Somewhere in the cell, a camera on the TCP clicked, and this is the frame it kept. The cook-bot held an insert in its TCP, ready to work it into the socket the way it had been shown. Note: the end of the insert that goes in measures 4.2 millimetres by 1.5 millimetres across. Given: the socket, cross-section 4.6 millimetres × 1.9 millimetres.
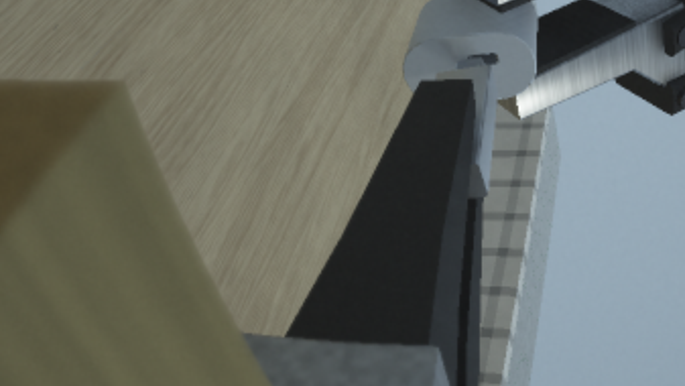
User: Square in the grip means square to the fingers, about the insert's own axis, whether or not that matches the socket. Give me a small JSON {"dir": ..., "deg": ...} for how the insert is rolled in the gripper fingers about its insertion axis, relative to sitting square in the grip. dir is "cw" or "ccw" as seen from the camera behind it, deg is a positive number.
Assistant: {"dir": "ccw", "deg": 8}

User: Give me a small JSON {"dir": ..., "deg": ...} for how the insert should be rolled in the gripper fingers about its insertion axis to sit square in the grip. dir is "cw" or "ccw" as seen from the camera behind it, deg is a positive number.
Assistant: {"dir": "cw", "deg": 8}

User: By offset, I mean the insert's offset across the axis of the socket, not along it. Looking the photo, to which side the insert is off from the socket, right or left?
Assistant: Left

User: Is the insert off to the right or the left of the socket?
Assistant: It's off to the left.

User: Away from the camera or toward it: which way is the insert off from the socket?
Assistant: away

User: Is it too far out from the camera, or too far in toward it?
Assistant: Too far out from the camera, 0.8 mm.
